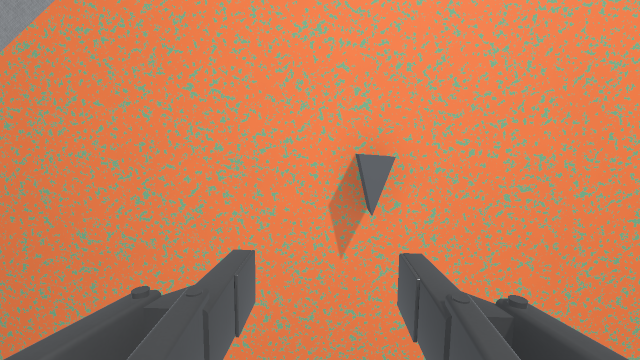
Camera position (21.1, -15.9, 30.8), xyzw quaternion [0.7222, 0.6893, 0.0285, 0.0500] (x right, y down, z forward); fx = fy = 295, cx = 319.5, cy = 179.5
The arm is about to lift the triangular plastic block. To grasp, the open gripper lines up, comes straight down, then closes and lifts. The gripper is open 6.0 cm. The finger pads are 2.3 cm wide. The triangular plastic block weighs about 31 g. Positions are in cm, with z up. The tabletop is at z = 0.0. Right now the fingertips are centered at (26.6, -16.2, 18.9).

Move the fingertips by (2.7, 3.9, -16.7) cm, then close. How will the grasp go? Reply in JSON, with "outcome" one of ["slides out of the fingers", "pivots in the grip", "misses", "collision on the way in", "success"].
{"outcome": "misses"}

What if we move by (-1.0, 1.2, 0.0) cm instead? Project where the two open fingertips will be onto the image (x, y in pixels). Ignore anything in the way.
(282, 251) and (427, 254)

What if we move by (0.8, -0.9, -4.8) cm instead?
(261, 253) and (363, 255)

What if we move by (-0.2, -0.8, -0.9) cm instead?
(243, 264) and (375, 267)

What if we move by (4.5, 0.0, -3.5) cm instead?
(276, 326) and (384, 329)
